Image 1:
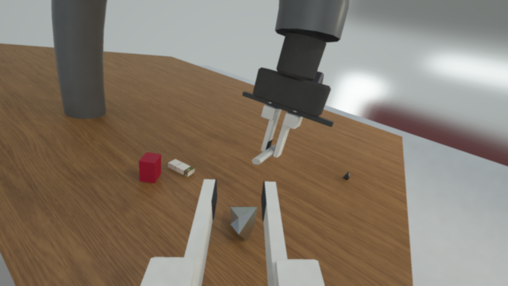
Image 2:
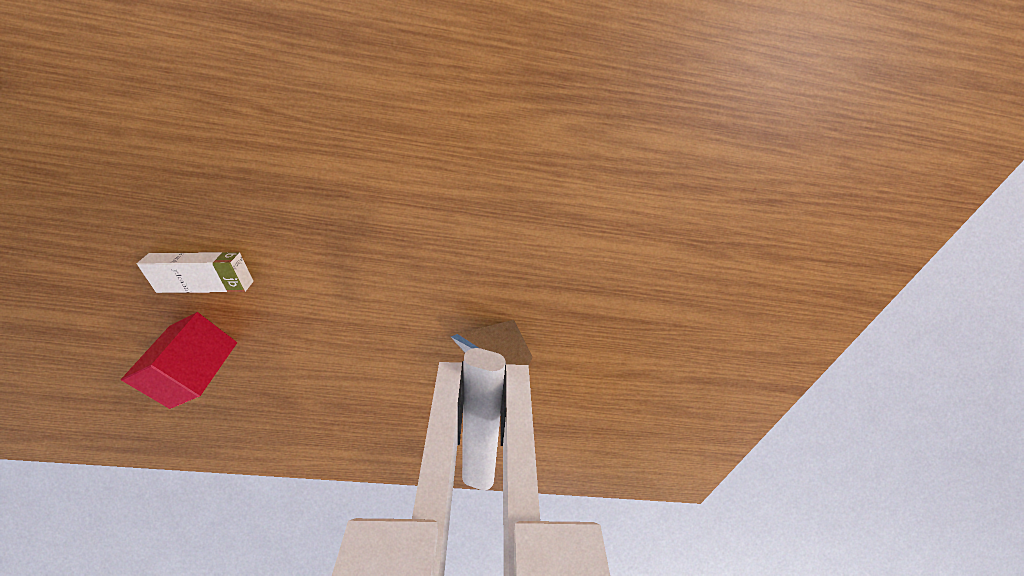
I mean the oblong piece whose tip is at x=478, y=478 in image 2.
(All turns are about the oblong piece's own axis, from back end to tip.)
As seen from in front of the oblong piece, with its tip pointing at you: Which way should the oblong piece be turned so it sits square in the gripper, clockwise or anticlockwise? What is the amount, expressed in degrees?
18° clockwise
